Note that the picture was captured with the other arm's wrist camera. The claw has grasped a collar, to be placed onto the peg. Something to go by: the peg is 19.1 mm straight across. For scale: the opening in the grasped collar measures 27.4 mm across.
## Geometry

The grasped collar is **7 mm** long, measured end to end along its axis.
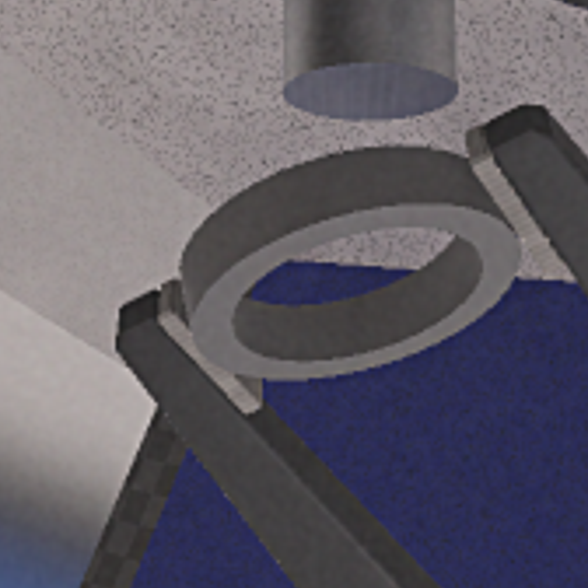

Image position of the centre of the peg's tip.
(370, 93)
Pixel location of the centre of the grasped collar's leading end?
(342, 241)
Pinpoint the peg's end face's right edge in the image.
(457, 93)
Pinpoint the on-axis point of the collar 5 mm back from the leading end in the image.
(353, 280)
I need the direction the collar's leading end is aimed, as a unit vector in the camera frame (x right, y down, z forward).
[-0.25, -0.80, 0.54]
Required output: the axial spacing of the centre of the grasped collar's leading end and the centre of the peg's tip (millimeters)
15.4 mm
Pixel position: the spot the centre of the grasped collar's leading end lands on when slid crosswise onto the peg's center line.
(371, 231)
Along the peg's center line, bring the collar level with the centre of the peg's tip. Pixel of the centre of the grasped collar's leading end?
(341, 106)
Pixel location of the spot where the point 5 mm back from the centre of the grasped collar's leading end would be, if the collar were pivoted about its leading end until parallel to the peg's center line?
(342, 286)
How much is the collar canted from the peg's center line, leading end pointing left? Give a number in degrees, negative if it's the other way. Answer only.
14
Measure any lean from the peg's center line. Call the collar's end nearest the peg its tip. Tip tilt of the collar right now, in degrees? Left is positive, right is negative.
+14°
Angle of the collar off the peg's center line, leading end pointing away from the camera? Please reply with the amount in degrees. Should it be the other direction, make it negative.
16
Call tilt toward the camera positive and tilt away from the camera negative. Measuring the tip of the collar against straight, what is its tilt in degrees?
-16°
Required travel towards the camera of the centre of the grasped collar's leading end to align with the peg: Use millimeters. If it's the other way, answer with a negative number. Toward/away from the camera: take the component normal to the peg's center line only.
4.3
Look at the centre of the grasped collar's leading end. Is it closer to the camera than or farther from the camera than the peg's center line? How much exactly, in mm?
Farther, 4.3 mm
